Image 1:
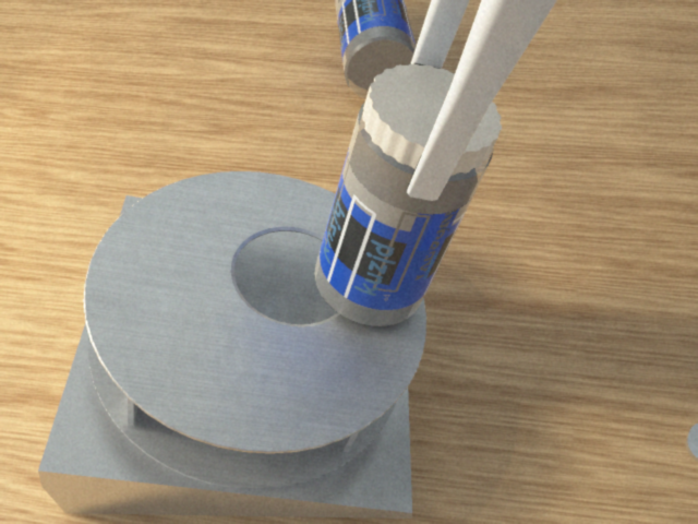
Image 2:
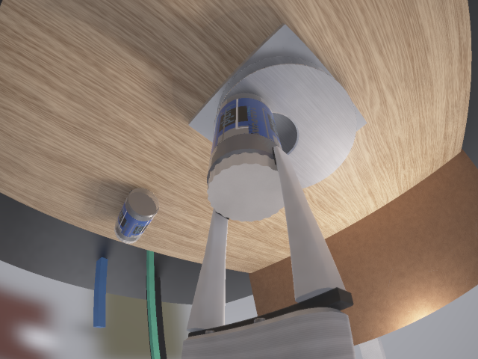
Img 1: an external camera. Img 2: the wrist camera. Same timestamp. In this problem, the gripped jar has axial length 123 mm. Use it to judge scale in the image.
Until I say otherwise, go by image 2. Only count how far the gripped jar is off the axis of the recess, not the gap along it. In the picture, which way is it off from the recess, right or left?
left

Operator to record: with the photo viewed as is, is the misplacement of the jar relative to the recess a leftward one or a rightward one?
Leftward

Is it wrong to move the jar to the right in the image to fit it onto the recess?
No

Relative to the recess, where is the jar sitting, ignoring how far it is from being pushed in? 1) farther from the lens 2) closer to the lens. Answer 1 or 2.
2

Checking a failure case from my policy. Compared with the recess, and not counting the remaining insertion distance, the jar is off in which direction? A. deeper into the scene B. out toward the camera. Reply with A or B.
B
